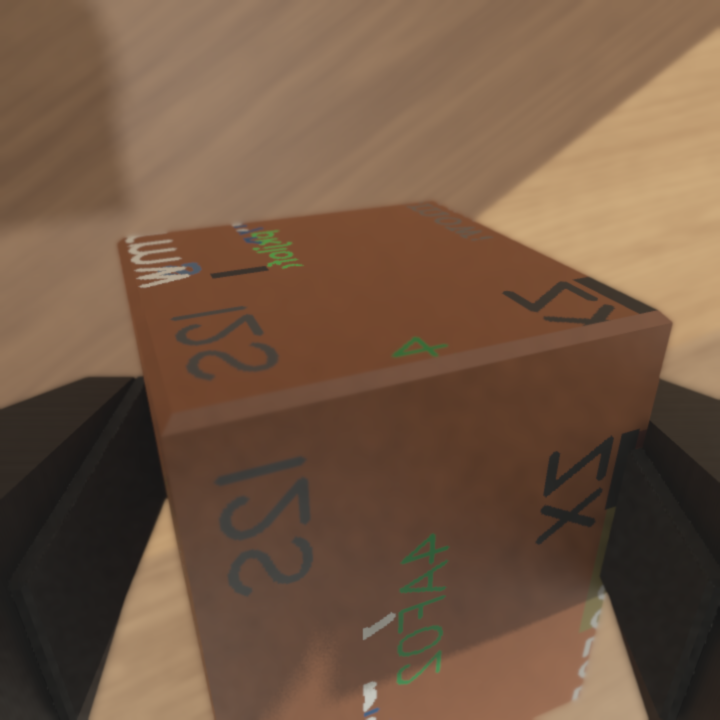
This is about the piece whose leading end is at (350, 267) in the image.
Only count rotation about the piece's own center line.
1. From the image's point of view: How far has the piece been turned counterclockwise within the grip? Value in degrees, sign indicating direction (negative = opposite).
22.6
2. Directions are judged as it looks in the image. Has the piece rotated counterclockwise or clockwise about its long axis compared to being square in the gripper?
counterclockwise
